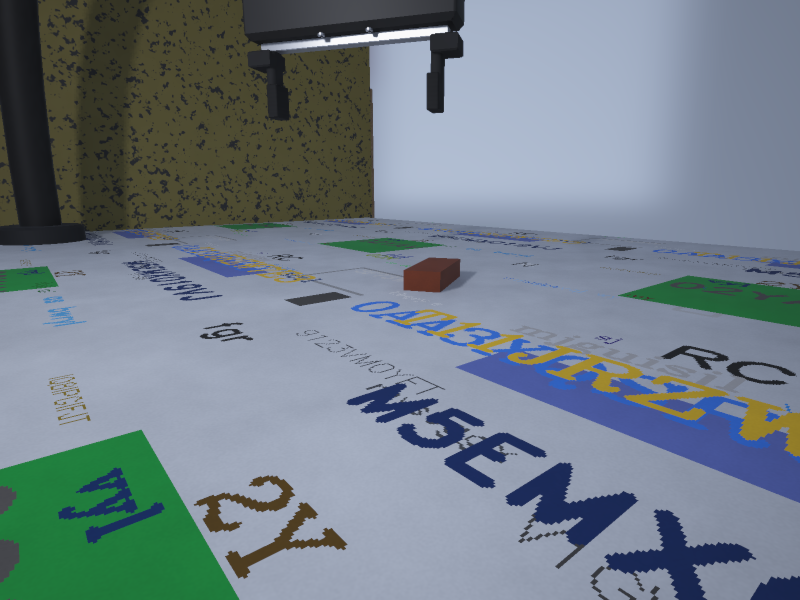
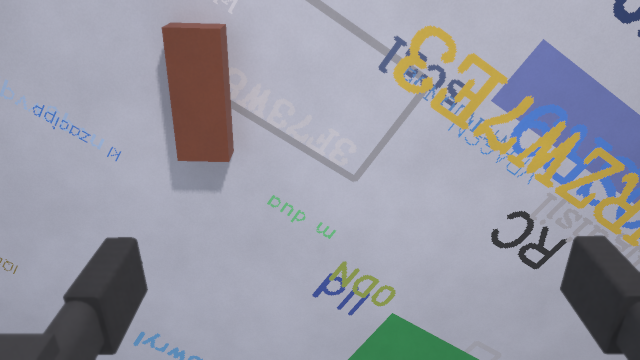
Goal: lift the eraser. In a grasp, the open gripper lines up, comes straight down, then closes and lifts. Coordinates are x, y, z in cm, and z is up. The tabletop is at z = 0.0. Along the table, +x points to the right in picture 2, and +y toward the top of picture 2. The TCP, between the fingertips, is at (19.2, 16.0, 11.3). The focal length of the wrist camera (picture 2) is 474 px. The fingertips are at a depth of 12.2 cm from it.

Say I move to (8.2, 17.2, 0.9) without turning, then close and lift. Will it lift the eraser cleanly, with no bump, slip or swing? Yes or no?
No
